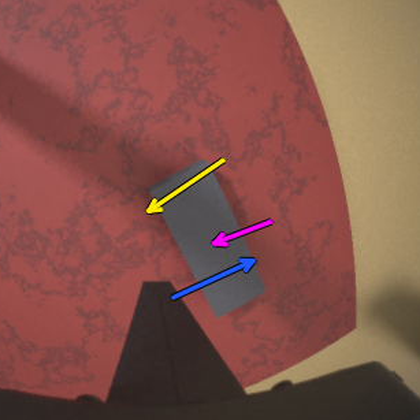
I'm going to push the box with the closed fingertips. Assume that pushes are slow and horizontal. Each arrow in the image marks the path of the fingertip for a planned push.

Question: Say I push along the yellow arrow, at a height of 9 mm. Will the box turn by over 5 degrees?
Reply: Yes.

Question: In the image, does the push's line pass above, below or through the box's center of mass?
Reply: Above it

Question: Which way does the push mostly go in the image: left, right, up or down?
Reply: left

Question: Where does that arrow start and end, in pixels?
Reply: From (223, 160) to (148, 211)
